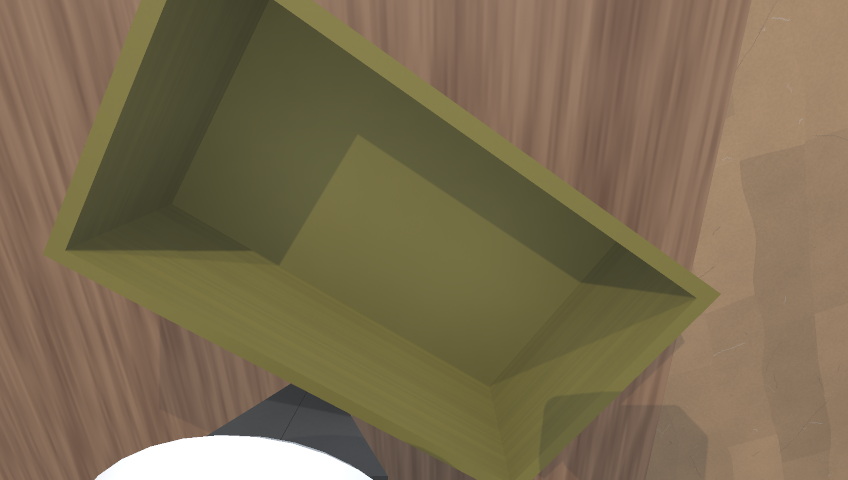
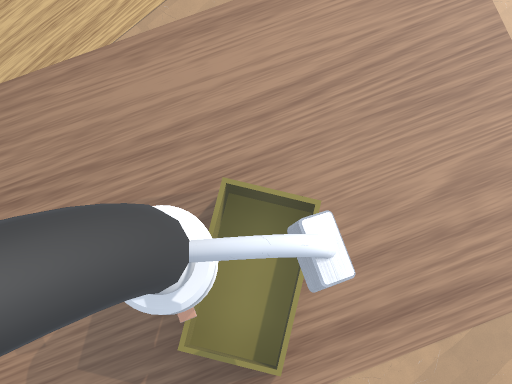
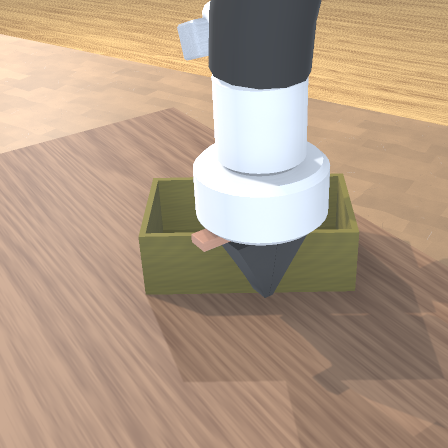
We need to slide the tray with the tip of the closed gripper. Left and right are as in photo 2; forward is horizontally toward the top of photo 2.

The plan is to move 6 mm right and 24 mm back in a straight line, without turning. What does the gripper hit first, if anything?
The tray
